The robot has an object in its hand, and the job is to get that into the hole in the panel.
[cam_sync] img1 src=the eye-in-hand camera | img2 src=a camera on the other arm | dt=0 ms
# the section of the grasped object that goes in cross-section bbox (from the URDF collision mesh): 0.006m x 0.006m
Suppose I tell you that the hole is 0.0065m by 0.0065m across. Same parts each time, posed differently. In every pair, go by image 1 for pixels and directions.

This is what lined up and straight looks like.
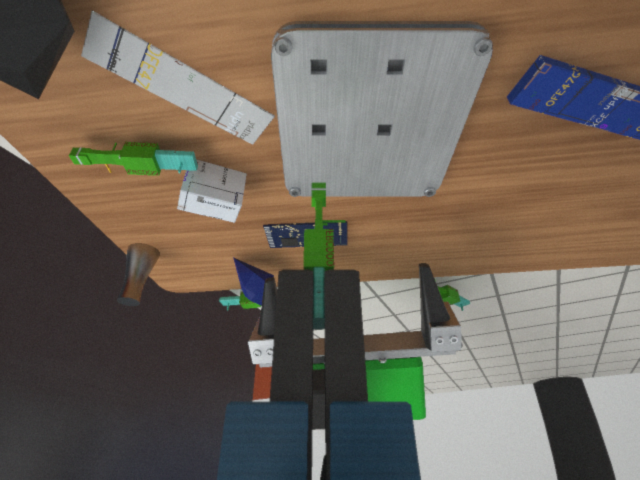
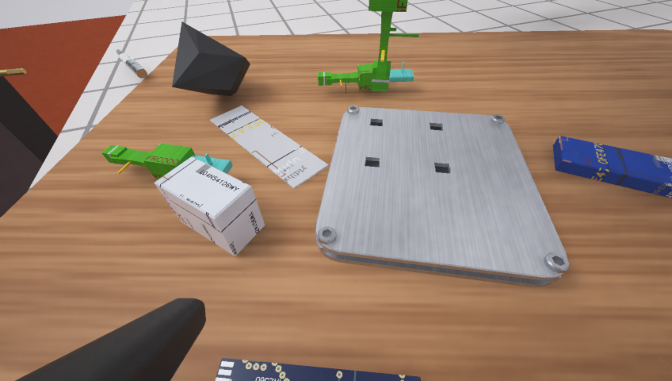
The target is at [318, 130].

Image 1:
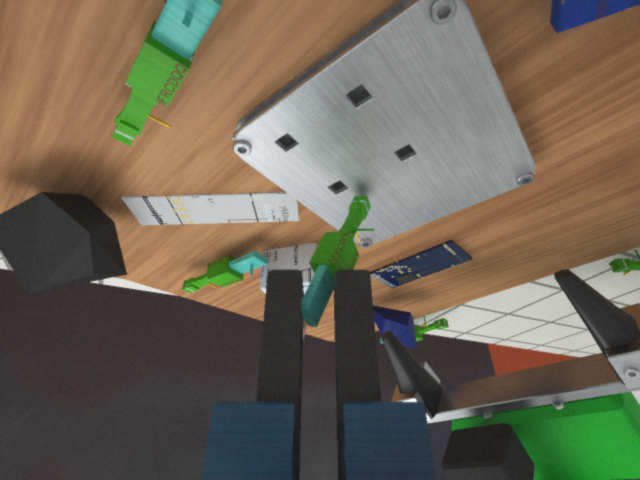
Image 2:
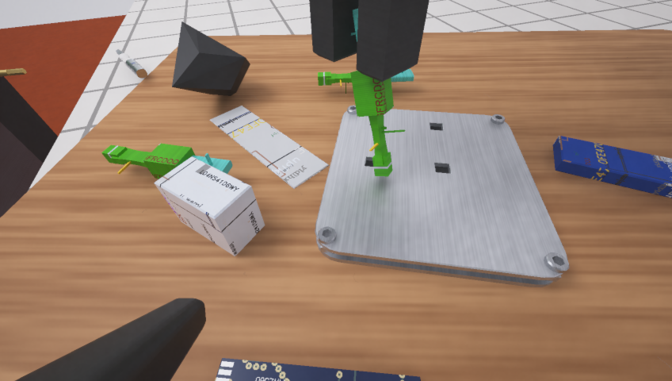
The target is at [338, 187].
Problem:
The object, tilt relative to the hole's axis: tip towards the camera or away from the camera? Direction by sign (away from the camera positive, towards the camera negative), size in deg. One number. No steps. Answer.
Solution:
+11.2

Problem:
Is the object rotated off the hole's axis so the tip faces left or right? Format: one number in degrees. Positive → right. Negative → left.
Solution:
+21.8

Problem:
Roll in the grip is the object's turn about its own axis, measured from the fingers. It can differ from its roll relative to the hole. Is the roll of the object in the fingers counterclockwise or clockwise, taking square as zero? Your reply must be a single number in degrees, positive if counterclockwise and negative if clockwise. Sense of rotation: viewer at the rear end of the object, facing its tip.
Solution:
+21.2
